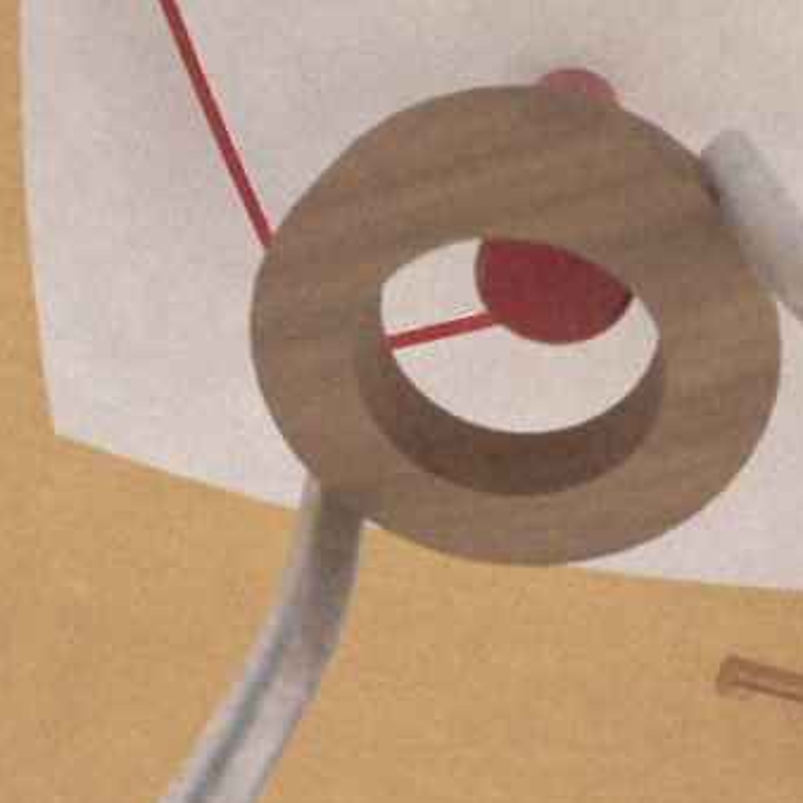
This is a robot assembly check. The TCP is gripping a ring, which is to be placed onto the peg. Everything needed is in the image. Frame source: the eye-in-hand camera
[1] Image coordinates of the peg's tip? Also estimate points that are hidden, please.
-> (555, 281)
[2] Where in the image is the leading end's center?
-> (518, 321)
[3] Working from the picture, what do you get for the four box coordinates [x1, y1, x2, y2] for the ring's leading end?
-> [287, 85, 761, 499]
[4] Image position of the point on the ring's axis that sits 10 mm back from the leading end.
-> (508, 377)
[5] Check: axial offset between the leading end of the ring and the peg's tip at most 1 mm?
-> yes
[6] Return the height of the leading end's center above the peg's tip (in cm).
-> 0.03
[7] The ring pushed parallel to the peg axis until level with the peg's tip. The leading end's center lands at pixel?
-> (519, 320)
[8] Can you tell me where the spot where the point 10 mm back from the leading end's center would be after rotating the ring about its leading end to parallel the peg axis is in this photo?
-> (508, 377)
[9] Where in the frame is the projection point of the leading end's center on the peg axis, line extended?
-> (555, 282)
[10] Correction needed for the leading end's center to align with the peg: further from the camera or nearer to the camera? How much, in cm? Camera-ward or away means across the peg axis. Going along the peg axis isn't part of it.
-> 0.50 cm nearer
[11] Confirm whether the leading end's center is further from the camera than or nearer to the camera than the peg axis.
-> further
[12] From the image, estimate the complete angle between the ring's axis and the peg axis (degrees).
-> 0
